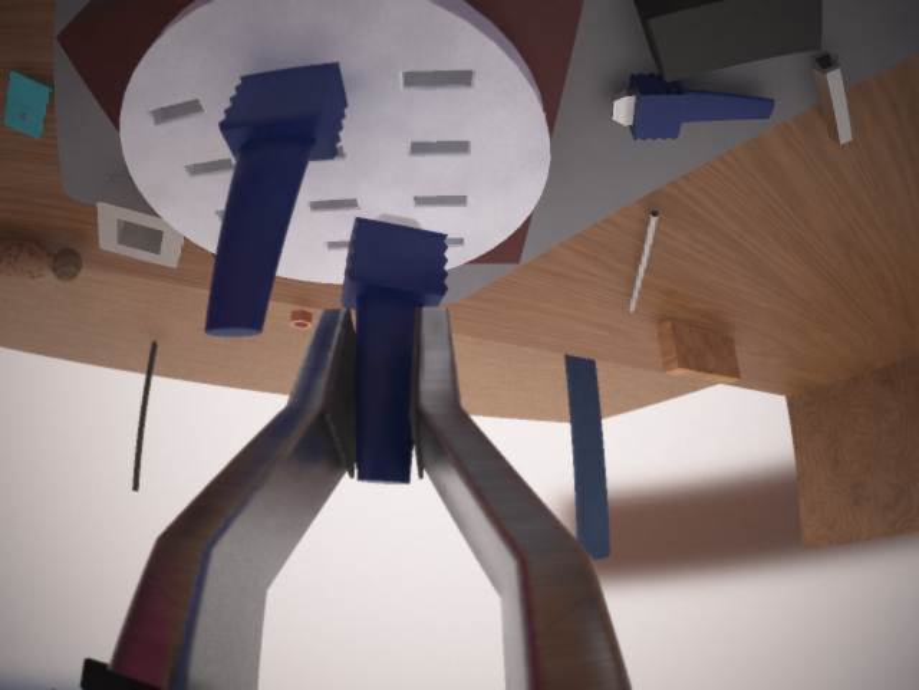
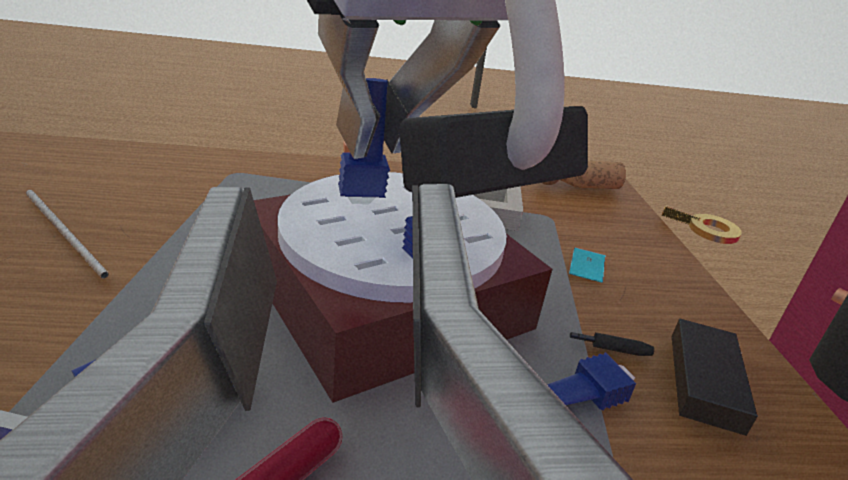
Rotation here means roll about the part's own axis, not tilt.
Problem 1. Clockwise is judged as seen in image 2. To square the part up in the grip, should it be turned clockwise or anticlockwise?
Anticlockwise
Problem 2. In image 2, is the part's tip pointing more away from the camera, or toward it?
Away
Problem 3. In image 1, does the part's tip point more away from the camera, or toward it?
Away
